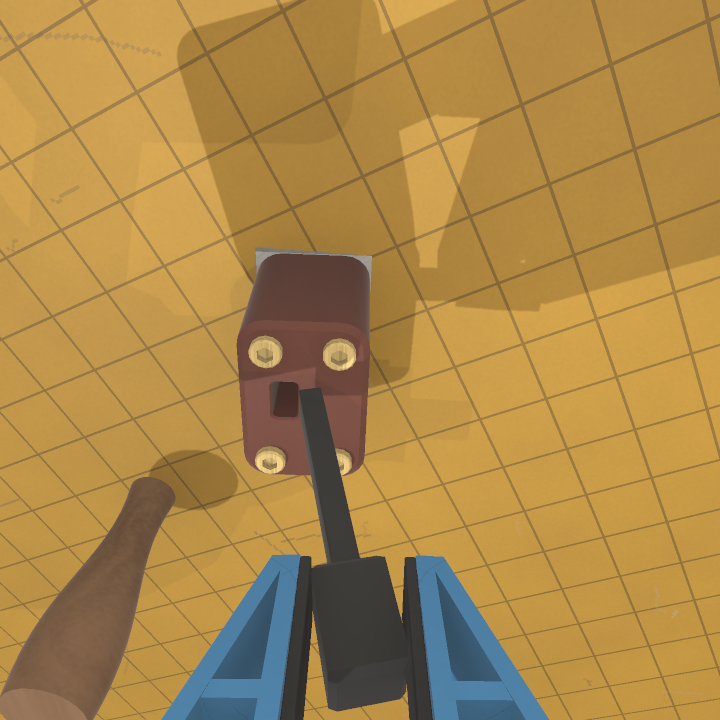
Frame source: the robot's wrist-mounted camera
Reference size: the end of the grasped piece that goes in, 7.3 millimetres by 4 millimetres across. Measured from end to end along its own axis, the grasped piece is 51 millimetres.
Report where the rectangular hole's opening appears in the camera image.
(285, 401)
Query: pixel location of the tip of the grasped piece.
(310, 403)
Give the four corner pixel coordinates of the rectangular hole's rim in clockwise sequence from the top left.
(271, 382), (298, 383), (298, 418), (272, 417)
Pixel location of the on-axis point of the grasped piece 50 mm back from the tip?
(368, 683)
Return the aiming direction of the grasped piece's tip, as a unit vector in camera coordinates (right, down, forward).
[-0.20, -0.65, 0.74]
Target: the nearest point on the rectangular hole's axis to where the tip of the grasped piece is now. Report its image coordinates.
(281, 421)
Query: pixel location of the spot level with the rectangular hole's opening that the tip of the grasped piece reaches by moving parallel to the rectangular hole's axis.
(312, 383)
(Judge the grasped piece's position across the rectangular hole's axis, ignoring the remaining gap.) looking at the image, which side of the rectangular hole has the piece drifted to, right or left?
right
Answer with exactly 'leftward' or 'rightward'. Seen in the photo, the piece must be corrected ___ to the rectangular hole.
leftward
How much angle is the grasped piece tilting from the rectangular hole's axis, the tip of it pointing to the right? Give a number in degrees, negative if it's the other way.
-13
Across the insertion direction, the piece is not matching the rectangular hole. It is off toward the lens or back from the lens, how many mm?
Toward the lens, 4.8 mm.
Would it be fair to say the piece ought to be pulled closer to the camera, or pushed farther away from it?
pushed
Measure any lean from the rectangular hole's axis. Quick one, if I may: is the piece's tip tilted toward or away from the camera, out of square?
Toward
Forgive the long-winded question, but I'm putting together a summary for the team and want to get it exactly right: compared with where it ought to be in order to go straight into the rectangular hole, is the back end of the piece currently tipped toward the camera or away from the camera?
Away
